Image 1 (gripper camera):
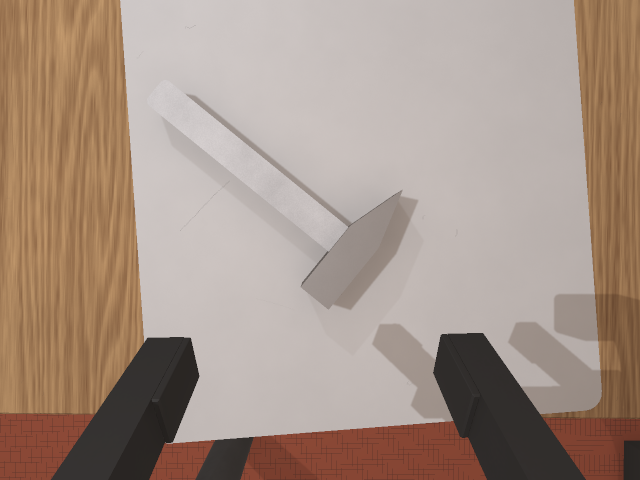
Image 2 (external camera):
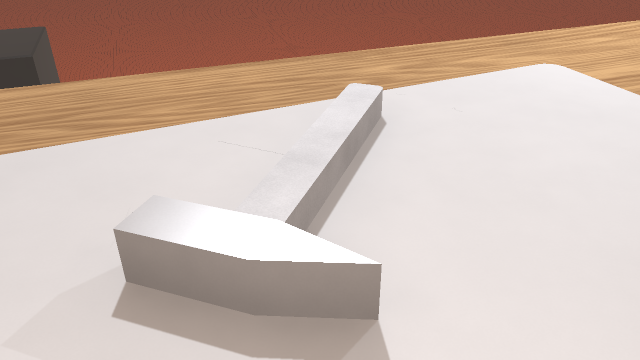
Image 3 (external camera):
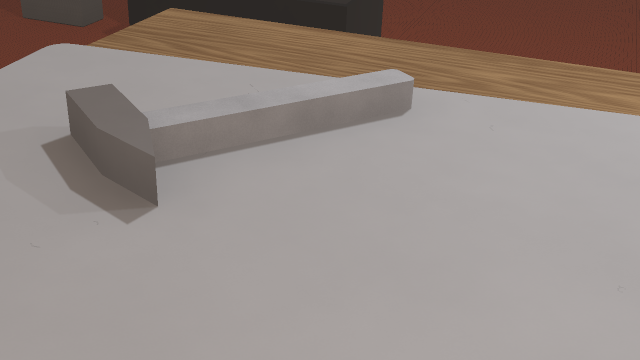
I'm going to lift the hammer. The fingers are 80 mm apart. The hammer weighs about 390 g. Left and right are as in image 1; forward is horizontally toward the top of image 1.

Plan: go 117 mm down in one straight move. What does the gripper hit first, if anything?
Nothing
